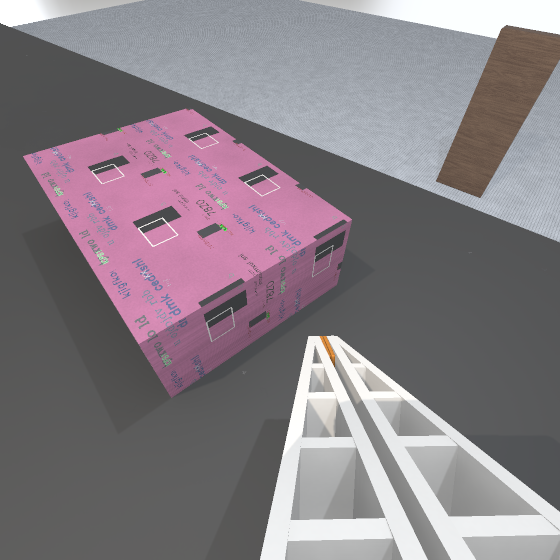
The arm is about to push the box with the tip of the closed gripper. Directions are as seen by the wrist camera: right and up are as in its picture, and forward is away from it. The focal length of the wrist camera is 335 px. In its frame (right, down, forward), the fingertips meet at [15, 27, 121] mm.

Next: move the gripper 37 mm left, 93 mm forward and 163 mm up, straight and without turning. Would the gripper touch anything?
Yes
